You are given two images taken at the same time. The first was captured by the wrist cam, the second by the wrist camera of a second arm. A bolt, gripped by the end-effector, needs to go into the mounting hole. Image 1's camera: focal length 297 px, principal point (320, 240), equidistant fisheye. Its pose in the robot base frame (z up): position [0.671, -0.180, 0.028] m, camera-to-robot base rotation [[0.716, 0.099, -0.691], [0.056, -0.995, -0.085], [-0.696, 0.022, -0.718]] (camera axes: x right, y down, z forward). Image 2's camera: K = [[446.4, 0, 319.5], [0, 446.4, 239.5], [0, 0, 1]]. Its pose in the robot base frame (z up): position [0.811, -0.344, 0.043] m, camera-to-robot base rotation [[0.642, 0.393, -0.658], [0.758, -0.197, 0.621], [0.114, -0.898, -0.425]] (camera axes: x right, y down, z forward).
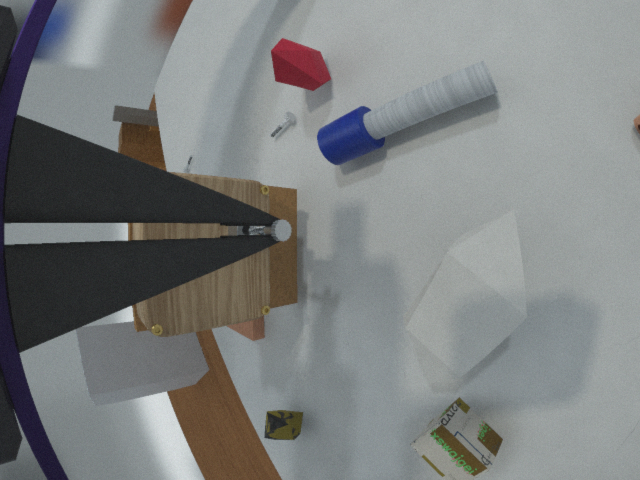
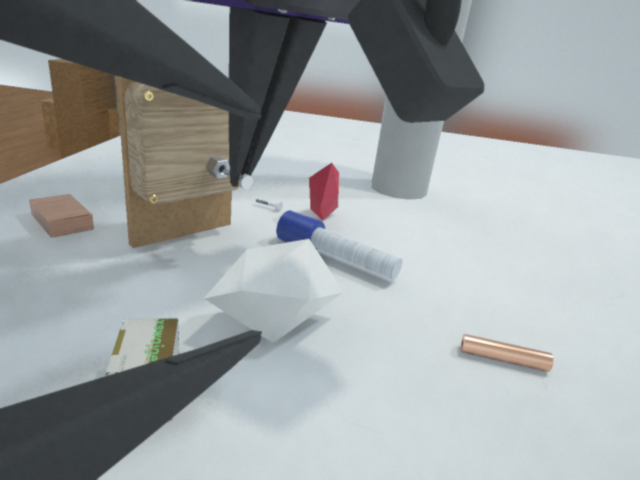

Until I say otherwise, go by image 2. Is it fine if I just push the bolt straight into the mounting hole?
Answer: Yes. It's lined up and straight, so guide it straight in.

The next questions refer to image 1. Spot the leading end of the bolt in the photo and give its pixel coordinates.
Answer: (251, 230)

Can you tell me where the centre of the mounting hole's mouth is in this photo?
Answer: (247, 230)

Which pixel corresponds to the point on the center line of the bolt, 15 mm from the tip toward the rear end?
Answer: (268, 230)

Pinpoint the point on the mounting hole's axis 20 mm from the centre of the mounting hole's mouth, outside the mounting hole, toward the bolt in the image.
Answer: (270, 230)

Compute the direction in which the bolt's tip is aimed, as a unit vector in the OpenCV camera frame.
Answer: [-0.72, -0.03, 0.70]

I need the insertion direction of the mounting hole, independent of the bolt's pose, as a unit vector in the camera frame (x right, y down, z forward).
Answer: [-0.72, -0.02, 0.70]

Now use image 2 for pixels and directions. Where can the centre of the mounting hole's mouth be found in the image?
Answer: (222, 169)

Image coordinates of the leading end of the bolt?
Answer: (225, 171)

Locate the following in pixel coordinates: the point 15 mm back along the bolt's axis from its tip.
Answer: (237, 177)

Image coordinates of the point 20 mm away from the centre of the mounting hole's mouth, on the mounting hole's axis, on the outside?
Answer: (239, 177)

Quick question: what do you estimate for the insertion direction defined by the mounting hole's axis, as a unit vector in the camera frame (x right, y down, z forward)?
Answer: [-0.70, -0.38, 0.61]

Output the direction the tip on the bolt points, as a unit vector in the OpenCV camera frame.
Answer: [-0.70, -0.38, 0.61]

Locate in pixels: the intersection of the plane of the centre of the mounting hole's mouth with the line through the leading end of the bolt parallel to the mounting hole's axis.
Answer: (222, 170)

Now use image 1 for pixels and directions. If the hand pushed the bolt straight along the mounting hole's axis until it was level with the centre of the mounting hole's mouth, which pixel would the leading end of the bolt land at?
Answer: (248, 230)
